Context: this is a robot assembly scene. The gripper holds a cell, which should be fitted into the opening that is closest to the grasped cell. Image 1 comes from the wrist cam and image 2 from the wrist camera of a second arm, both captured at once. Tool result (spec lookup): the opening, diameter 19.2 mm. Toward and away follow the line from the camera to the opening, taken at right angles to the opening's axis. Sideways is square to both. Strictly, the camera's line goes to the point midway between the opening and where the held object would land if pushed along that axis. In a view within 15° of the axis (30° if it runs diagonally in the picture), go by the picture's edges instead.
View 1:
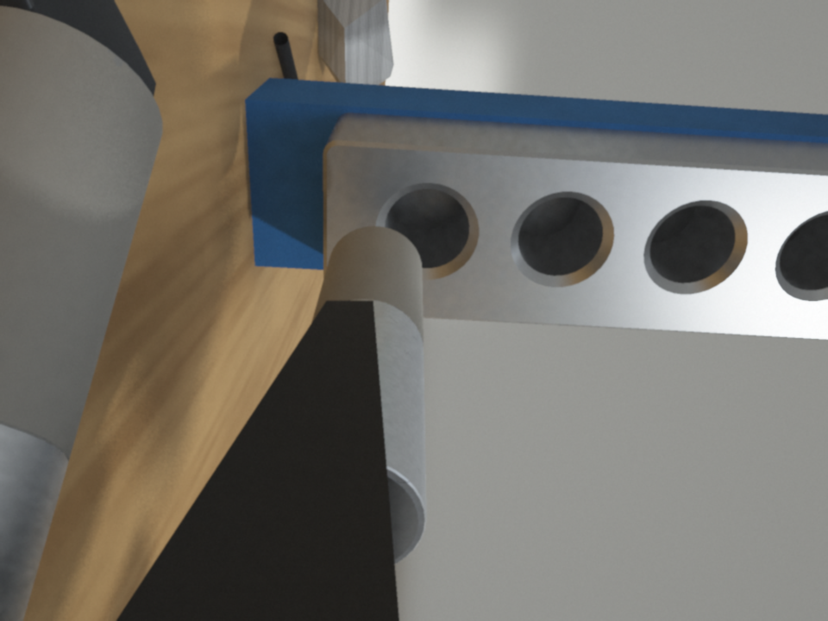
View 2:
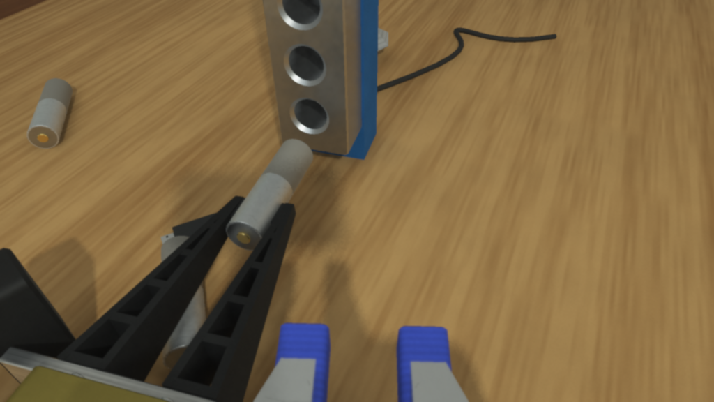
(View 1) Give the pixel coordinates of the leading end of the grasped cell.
x=375, y=269
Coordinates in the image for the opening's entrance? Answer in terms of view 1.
x=427, y=233
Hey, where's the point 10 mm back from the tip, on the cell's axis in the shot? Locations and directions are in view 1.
x=372, y=292
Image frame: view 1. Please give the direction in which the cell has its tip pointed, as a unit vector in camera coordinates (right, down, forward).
[0.00, -0.48, 0.88]
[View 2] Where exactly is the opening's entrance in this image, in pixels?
x=309, y=116
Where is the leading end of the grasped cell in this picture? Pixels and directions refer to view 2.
x=297, y=152
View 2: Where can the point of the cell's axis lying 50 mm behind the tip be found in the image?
x=258, y=214
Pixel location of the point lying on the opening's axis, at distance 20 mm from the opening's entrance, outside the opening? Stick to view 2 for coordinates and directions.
x=295, y=136
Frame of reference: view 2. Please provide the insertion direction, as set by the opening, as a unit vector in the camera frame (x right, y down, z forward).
[0.28, -0.64, 0.71]
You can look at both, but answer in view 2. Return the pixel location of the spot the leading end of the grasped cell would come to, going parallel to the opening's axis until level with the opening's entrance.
x=310, y=132
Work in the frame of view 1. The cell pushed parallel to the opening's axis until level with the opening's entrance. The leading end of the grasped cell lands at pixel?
x=380, y=230
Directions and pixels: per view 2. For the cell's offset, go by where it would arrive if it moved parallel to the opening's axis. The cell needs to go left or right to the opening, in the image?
Left
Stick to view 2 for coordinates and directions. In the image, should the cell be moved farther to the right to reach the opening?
No
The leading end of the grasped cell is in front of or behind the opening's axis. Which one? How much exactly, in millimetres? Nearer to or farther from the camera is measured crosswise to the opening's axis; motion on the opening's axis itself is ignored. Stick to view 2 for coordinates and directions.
behind, 9 mm
